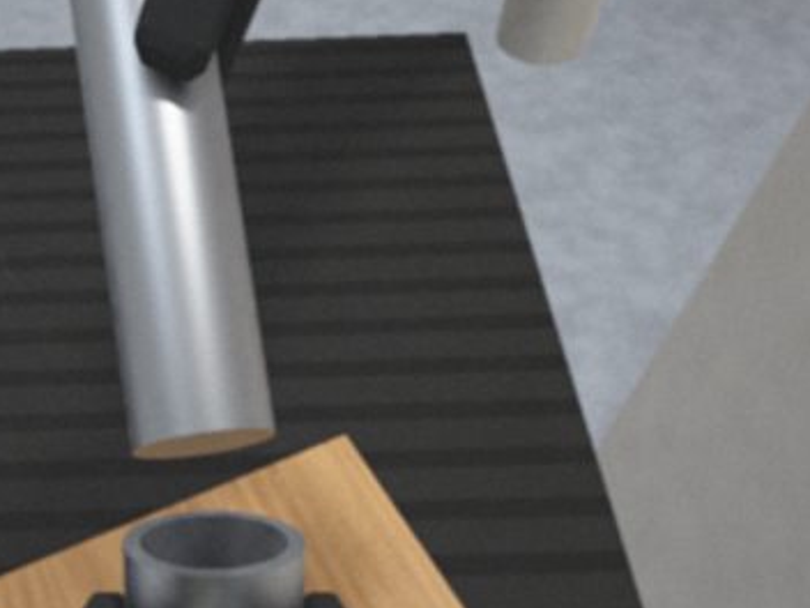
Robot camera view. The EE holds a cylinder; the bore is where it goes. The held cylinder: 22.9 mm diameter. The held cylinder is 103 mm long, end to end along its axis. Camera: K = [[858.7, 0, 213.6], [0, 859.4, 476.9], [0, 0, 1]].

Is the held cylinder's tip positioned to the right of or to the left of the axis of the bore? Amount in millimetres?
2 mm left
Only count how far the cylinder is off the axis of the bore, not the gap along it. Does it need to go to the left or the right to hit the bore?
right
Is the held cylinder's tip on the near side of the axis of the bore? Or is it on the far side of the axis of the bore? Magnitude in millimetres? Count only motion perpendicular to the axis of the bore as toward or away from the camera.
1 mm to the near side
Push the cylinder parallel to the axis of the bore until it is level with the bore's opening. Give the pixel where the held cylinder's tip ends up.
[204, 542]
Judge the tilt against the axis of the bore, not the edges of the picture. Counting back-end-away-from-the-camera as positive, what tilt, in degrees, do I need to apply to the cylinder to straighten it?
-23 degrees
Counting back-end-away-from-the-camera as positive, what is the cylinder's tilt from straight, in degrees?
23 degrees
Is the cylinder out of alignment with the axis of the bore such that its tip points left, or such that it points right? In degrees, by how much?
8 degrees right
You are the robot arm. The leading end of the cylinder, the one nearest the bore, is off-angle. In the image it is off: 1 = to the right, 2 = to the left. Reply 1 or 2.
1
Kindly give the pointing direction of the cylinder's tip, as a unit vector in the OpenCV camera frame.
[0.14, 0.98, -0.11]
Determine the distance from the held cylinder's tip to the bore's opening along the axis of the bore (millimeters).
17
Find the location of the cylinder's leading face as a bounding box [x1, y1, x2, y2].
[131, 428, 274, 458]
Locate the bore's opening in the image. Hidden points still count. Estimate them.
[214, 540]
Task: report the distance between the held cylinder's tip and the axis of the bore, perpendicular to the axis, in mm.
2
